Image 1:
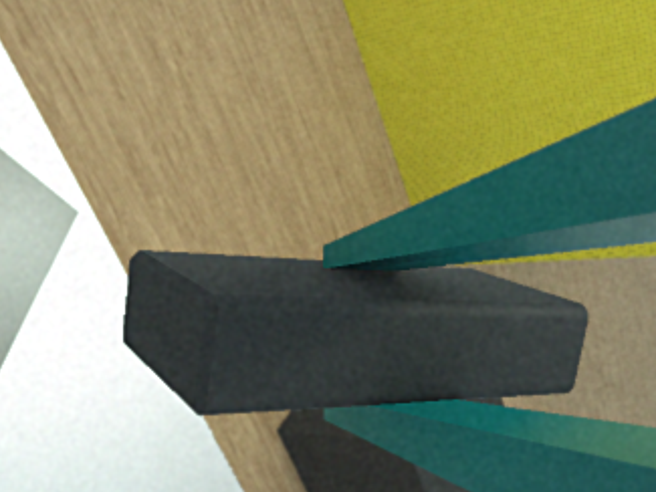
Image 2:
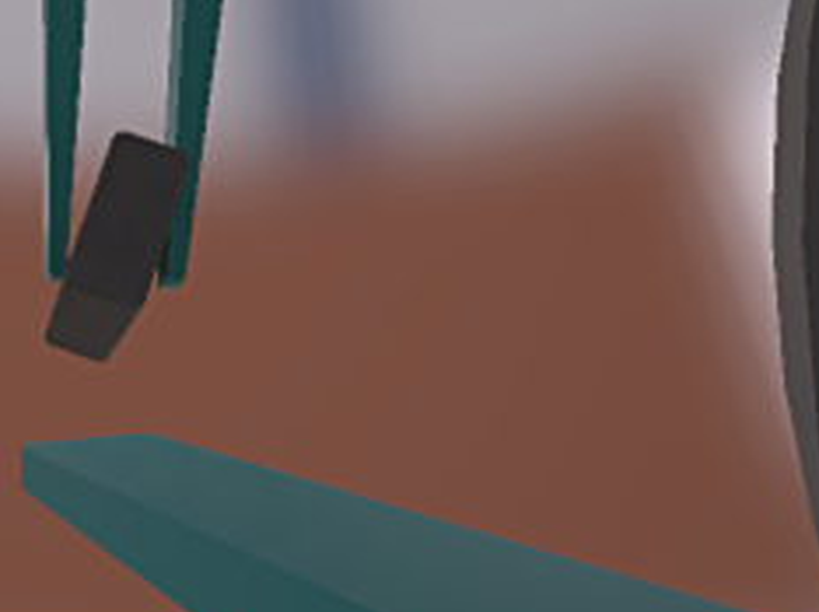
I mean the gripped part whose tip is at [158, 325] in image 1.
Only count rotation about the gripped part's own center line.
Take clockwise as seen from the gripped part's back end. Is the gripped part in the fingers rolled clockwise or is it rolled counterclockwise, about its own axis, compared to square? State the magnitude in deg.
counterclockwise, 15.6°
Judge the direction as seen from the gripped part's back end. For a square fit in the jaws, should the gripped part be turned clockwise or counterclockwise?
clockwise
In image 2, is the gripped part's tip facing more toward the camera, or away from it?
toward
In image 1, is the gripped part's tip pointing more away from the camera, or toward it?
toward
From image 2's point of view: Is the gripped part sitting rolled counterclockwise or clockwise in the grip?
clockwise
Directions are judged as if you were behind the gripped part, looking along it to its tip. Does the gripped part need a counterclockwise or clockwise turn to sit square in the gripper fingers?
clockwise
